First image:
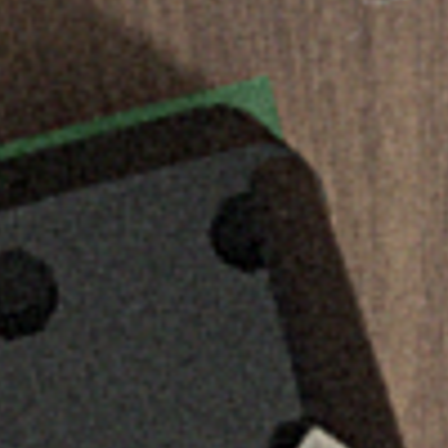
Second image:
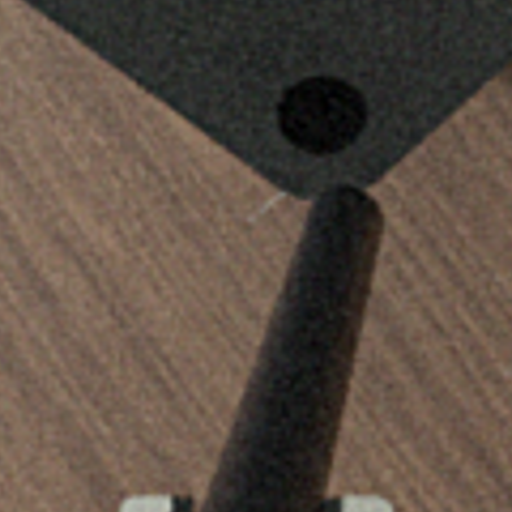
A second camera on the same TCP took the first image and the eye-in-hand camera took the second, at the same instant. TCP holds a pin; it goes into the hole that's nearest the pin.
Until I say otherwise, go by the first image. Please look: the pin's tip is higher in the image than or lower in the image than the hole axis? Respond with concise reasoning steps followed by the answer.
Tip at (281, 184), hole at (249, 232)
Gap along the axis ≈ 10.0 mm
Pushed straight in, it lands at (268, 171)
Its miss has a component of 60.8 px up in the image
Scale that way ≈ 7.37 px/mm
Offset = 60.8 / 7.37 = 8.2 mm
So: higher
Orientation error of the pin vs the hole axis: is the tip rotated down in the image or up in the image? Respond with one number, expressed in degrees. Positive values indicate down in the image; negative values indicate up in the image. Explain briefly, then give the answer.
Tip at (281, 184)
50 mm back along its center line: (346, 407)
If it were straight, that would be at (367, 272)
The difference has a component of 141.1 px down in the image
At about 9.74 px/mm, that's 141.1 / 9.74 = 14.5 mm
Its back end leans asin(14.5 / 50) = 17° that way, so its tip points up in the image
So: -17
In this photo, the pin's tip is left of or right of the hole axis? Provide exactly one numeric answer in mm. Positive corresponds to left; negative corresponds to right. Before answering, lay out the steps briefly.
Tip at (281, 184), hole at (249, 232)
Gap along the axis ≈ 10.0 mm
Pushed straight in, it lands at (268, 171)
Its miss has a component of 16.7 px right
Scale that way ≈ 7.37 px/mm
Offset = 16.7 / 7.37 = 2.3 mm
So: -2.3
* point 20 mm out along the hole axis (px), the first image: (274, 264)
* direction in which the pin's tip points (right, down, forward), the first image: [0.03, -0.56, 0.83]
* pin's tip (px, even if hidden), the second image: (345, 220)
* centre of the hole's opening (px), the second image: (322, 115)
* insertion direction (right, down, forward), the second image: [0.00, -0.61, 0.79]
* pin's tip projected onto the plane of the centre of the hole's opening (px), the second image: (342, 173)
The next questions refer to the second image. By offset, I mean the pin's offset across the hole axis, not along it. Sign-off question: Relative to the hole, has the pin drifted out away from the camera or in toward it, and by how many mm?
Out away from the camera, 8.4 mm
